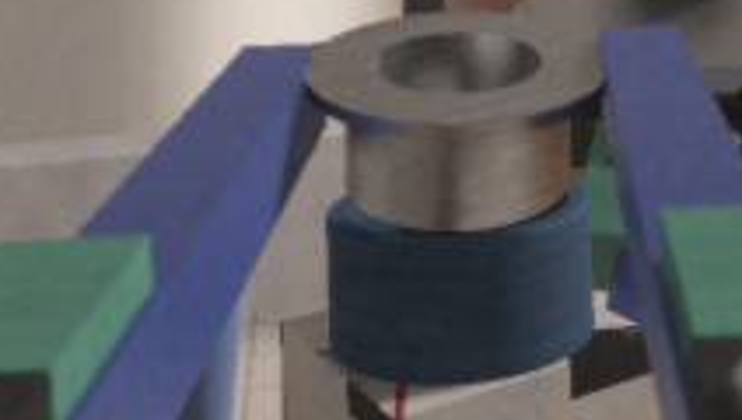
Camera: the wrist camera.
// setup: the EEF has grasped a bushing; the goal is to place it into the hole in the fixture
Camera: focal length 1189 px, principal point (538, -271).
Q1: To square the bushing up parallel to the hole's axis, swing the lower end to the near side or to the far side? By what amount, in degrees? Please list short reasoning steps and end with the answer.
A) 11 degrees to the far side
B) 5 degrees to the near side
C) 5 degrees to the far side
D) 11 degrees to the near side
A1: If it were straight, the bushing would be seen about 76° from end-on
It's seen about 65° from end-on
Its top leans 76 - 65 = 11° to the near side, so its lower end points to the far side
Answer: D
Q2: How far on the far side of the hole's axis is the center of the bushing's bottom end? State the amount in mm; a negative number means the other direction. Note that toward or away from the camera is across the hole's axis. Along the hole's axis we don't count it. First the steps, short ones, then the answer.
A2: Lower end at (458, 175), hole at (458, 201)
Gap along the axis ≈ 7.9 mm
Pushed straight in, it lands at (460, 233)
Its miss has a component of 32.1 px to the near side
Scale that way ≈ 1.97 px/mm
Offset = 32.1 / 1.97 = 16.3 mm
Answer: -16.3
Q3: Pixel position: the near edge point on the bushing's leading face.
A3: (459, 231)
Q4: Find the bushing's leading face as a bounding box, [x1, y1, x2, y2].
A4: [344, 128, 569, 230]
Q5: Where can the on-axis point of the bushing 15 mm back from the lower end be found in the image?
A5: (458, 71)
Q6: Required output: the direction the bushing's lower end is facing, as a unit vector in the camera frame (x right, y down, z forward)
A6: [-0.01, 1.00, 0.08]
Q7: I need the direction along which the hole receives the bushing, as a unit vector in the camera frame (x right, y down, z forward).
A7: [0.05, 0.99, -0.11]
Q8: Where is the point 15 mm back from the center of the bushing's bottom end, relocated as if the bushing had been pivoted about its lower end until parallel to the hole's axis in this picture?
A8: (453, 66)
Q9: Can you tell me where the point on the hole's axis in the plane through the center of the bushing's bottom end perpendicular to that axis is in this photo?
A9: (455, 148)
